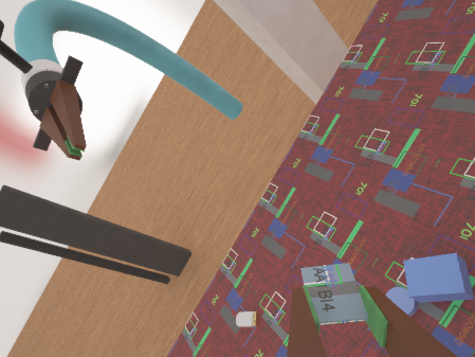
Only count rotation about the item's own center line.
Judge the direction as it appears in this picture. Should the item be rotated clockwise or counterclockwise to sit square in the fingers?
clockwise
